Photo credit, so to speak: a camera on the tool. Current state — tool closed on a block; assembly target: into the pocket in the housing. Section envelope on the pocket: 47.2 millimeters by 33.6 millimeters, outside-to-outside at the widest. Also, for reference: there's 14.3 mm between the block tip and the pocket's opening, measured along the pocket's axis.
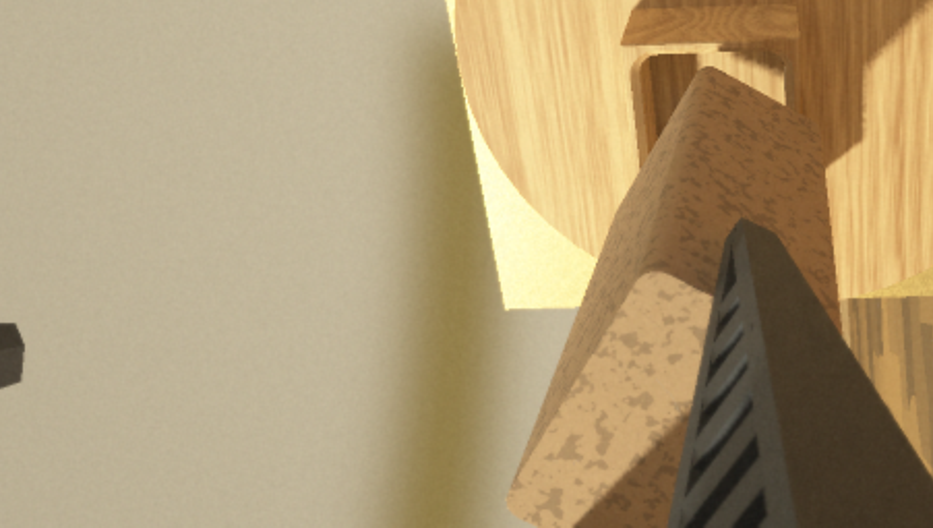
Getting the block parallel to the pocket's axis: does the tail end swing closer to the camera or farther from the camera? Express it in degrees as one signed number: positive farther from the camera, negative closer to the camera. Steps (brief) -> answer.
If it were straight, the block would be seen about 33° from end-on
It's seen about 25° from end-on
Its tail end leans 33 - 25 = 8° closer to the camera, so its tip points farther from the camera
Answer: 8
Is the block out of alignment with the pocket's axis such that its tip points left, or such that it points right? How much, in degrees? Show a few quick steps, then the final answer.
Tip at (716, 175)
50 mm back along its center line: (694, 303)
If it were straight, that would be at (704, 336)
The difference has a component of 11.7 px left
At about 5.9 px/mm, that's 11.7 / 5.9 = 2.0 mm
Its tail end leans asin(2.0 / 50) = 2° that way, so its tip points right
Answer: Right, 2°
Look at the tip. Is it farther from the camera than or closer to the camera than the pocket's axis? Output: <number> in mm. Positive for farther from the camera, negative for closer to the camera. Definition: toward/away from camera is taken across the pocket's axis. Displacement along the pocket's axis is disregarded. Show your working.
Tip at (716, 175), pocket at (716, 146)
Gap along the axis ≈ 14.3 mm
Pushed straight in, it lands at (718, 142)
Its miss has a component of 3.9 px closer to the camera
Scale that way ≈ 3.65 px/mm
Offset = 3.9 / 3.65 = 1.1 mm
Answer: -1.1
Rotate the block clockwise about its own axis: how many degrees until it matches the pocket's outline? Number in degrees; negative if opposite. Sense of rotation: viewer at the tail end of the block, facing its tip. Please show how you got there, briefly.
Across its tip, its midline runs from (655, 143) to (775, 207)
Matched to the pocket, that would run from (647, 177) to (784, 173)
So it's rolled about 32° clockwise
Answer: -32
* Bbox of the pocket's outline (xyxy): [636, 53, 789, 230]
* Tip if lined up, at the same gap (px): (713, 179)
